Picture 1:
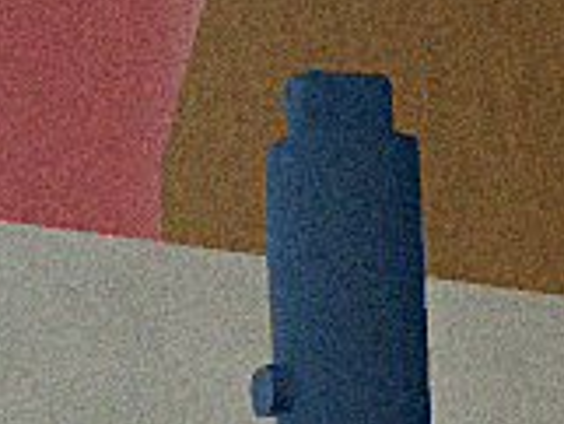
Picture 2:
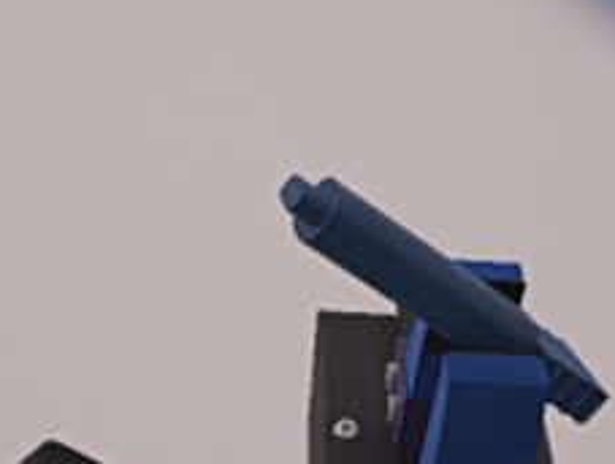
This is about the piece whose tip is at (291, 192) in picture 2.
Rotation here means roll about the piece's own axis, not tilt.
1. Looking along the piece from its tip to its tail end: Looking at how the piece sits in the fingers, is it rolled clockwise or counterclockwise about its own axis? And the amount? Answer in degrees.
counterclockwise, 19.3°
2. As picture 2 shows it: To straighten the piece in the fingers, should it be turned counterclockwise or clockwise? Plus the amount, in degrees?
clockwise, 19.3°
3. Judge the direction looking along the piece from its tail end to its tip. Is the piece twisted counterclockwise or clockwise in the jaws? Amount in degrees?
clockwise, 19.3°
